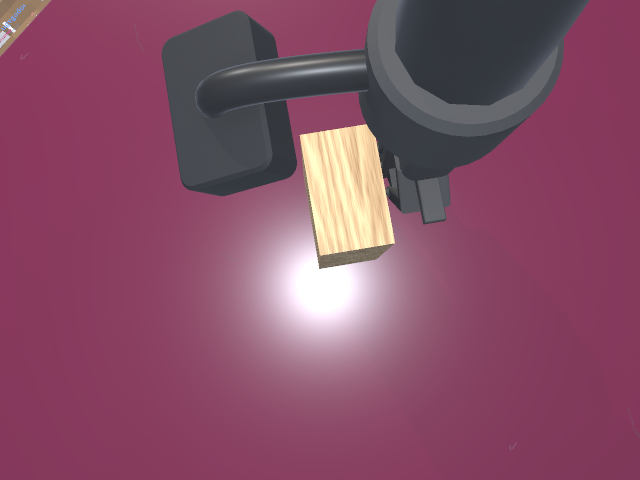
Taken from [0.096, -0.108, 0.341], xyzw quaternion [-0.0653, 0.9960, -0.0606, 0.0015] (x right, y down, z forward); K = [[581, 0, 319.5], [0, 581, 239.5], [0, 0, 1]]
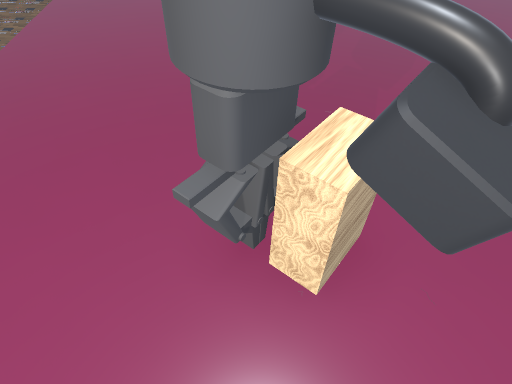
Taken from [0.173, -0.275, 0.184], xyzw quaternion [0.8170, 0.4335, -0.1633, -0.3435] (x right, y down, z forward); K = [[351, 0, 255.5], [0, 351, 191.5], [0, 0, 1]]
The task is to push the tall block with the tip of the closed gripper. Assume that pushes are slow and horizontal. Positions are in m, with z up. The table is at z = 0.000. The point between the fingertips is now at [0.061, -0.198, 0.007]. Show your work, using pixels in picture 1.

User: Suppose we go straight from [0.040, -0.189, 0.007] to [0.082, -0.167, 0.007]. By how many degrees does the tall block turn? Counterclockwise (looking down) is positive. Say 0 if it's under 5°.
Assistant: Center of mass: [342, 205]
Path: [430, 184] to [354, 212]
Looking along the push, its line passes 0.001 m left of the center of mass.
That leaves almost no lever to turn it.
Answer: 0
